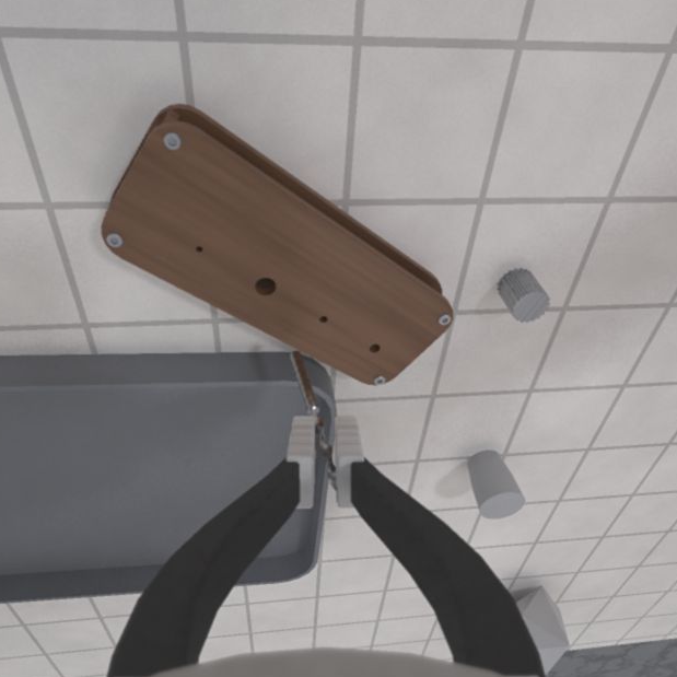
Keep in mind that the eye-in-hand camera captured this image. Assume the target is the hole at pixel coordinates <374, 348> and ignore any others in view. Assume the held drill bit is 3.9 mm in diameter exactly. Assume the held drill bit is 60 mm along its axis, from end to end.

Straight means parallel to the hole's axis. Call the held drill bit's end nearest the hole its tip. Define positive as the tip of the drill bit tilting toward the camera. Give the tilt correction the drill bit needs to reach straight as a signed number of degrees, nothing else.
-6
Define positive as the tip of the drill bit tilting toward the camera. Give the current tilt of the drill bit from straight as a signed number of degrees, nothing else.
6
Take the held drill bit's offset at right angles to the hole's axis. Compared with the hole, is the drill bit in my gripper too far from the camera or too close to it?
It's too close to the camera.
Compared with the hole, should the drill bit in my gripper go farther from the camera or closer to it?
It should go farther from the camera.
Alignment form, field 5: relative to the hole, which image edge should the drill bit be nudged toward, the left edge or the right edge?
Right edge
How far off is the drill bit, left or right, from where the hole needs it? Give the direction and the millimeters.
29 mm left
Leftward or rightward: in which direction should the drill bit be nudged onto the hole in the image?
Rightward
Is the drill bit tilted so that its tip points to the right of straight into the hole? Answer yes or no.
no
